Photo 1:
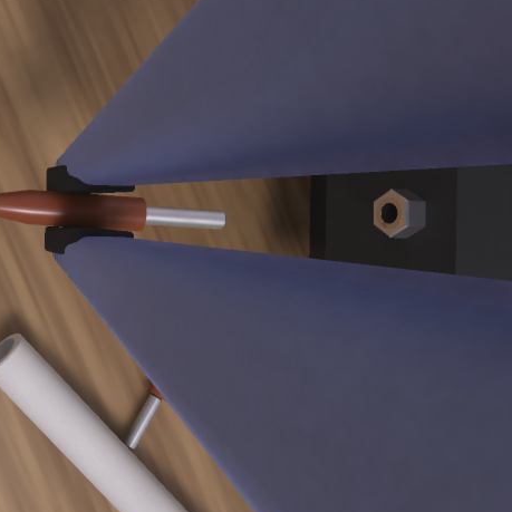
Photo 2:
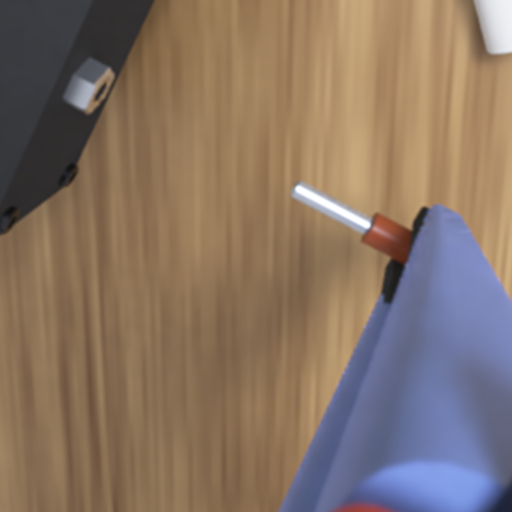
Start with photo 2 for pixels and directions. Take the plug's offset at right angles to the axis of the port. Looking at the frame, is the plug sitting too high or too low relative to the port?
Too high
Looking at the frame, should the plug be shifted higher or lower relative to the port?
Lower
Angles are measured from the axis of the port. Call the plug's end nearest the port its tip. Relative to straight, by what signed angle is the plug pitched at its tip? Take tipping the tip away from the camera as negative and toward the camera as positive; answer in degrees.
+5°
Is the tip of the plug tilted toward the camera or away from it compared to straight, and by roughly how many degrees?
Toward the camera, 5°
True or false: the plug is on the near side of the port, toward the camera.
True
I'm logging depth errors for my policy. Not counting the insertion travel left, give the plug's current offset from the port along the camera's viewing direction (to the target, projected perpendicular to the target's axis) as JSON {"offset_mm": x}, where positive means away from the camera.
{"offset_mm": -4.0}
